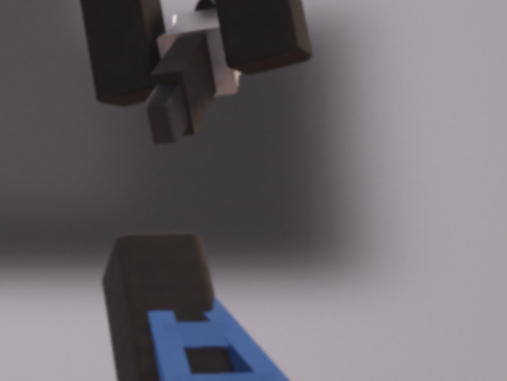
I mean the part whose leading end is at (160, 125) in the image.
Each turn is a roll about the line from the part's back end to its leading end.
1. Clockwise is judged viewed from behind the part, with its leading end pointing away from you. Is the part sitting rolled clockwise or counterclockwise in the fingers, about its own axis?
counterclockwise
